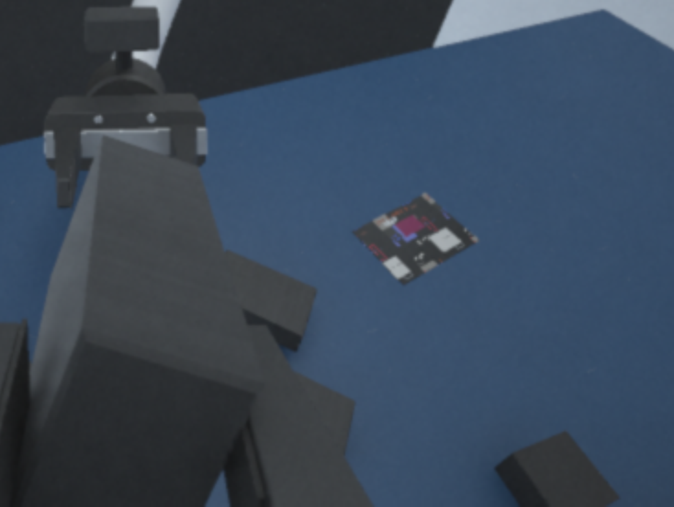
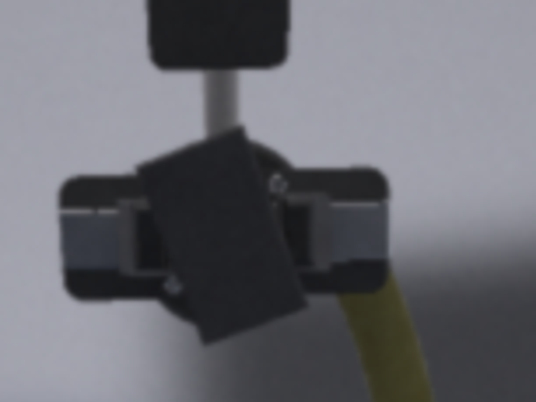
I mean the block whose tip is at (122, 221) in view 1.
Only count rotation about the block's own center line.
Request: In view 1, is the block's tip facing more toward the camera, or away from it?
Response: Away
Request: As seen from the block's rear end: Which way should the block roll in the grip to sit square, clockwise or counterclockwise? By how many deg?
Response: 19° counterclockwise
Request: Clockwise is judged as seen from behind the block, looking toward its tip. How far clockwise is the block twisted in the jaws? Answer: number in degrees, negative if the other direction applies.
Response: 19
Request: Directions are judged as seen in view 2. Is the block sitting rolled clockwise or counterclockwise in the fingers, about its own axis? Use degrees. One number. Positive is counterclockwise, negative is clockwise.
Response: 19
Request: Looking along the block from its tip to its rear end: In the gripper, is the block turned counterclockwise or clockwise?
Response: Counterclockwise
